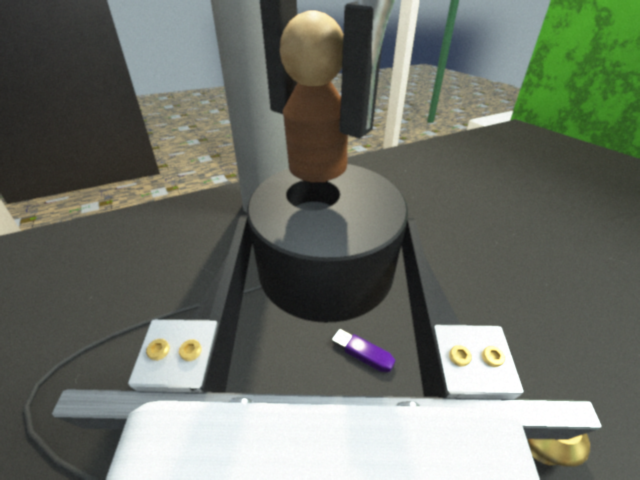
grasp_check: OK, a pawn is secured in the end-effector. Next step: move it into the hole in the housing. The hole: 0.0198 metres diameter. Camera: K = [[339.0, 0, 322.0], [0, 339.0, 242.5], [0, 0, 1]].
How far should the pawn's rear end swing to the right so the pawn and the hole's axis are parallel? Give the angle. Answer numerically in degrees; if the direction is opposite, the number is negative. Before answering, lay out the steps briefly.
Leading end at (318, 167)
30 mm back along its center line: (313, 70)
If it were straight, that would be at (317, 70)
The difference has a component of 3.5 px to the left
At about 3.64 px/mm, that's 3.5 / 3.64 = 1.0 mm
Its rear end leans asin(1.0 / 30) = 2° that way, so its leading end points to the right
Answer: 2
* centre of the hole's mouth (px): (313, 193)
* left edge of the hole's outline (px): (285, 194)
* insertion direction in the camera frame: [0.00, 0.73, 0.68]
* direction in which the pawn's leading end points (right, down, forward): [0.03, 0.74, 0.67]
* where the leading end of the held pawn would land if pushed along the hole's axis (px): (318, 196)
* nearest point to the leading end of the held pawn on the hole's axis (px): (312, 164)
